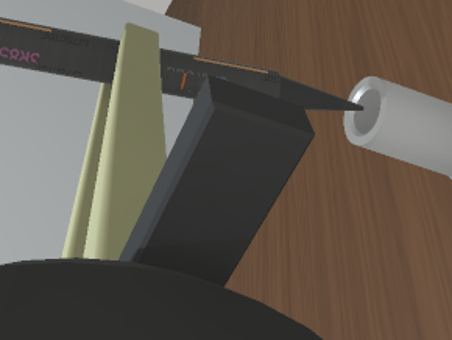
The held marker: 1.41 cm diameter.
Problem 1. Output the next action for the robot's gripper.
Tilt the held marker's tail end 8 degrees up in the image, pivoting on its leading end. Move the held marker 4 mm away from the camera. Then slide it straight in.

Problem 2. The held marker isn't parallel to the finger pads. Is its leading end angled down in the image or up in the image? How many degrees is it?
7 degrees up
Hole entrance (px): [364, 110]
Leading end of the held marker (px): [362, 108]
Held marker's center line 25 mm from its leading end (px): [293, 95]
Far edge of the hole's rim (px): [352, 106]
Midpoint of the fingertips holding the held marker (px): [129, 58]
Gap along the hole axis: 3 mm
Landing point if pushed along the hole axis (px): [370, 111]
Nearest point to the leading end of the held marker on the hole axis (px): [356, 107]
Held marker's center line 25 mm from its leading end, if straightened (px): [296, 85]
